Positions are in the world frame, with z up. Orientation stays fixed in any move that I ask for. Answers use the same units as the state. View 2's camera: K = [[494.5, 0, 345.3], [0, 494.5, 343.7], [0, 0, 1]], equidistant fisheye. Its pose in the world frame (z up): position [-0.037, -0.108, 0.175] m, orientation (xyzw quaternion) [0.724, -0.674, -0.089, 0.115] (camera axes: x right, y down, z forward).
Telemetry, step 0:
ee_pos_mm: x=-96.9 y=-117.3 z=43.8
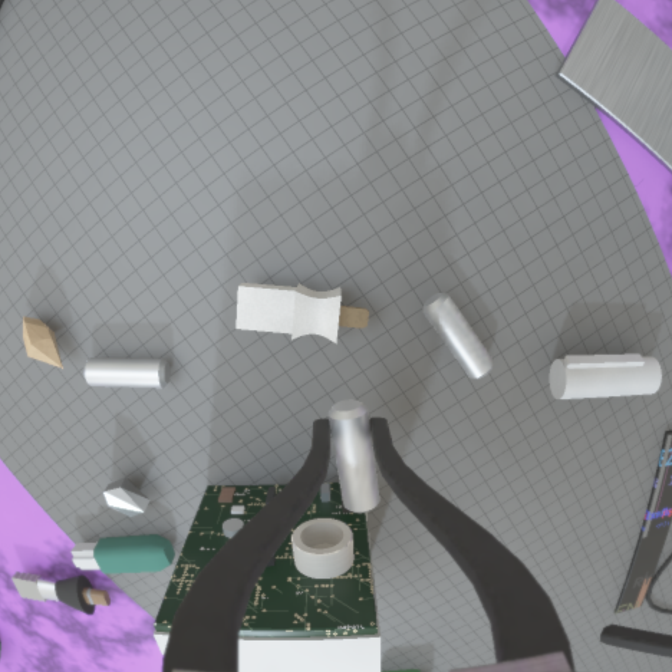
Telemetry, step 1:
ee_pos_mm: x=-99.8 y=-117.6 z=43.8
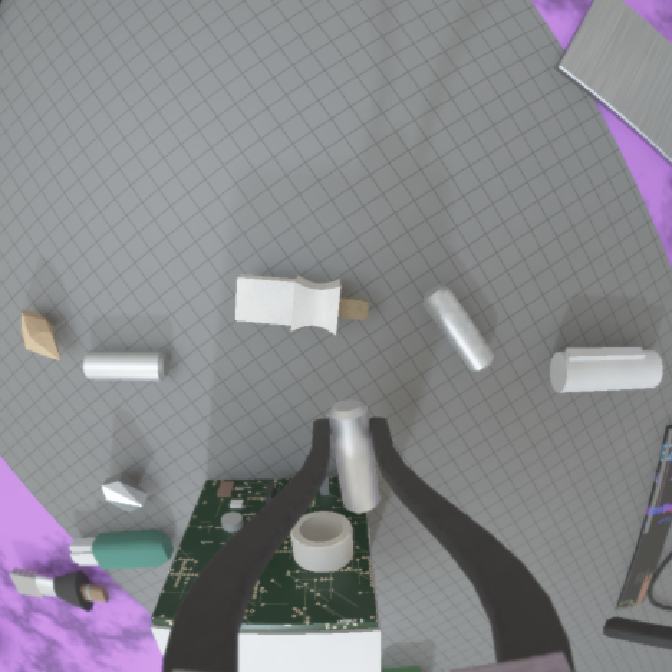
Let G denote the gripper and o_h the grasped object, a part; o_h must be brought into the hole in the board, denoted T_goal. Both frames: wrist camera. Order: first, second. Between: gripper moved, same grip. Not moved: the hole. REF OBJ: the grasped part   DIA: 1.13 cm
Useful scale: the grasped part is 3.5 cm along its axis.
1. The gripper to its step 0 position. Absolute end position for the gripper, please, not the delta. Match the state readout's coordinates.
x=-96.9 y=-117.3 z=43.8
